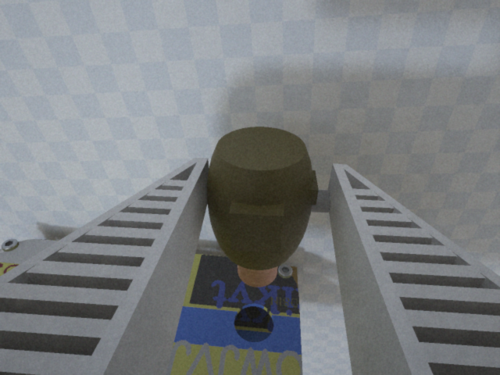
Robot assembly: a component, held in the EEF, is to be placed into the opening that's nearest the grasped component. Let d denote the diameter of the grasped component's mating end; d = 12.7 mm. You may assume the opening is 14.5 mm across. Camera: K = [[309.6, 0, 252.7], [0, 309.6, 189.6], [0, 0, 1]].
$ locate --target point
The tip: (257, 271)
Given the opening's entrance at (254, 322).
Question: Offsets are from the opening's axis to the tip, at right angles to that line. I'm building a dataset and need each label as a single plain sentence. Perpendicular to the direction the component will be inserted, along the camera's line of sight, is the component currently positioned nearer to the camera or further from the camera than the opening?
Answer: It is positioned further from the camera.
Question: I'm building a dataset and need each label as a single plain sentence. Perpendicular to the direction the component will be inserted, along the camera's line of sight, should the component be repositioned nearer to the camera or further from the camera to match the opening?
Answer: It should be repositioned nearer to the camera.
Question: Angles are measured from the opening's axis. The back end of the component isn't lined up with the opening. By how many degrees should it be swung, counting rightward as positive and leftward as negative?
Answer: +3°
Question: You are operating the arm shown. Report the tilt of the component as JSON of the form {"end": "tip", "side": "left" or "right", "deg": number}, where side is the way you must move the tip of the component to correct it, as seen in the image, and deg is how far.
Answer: {"end": "tip", "side": "left", "deg": 3}
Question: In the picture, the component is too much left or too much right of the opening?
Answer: Too much left
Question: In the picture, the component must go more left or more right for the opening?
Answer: More right
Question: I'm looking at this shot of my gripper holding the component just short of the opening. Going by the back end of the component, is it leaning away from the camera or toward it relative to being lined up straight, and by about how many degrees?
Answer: Away from the camera, 3°
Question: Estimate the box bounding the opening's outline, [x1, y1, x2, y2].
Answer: [234, 303, 273, 342]
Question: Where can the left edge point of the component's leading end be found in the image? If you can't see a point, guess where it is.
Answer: (239, 269)
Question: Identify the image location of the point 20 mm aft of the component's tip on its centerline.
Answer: (258, 226)
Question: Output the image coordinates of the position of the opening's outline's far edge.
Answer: (256, 303)
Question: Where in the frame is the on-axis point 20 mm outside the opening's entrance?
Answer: (257, 291)
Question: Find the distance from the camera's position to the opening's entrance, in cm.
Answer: 12.2 cm
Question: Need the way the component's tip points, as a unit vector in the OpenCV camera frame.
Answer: [-0.01, 0.80, 0.60]
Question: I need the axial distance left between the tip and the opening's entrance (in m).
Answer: 0.024
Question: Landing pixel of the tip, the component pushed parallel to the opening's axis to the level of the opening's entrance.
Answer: (253, 310)
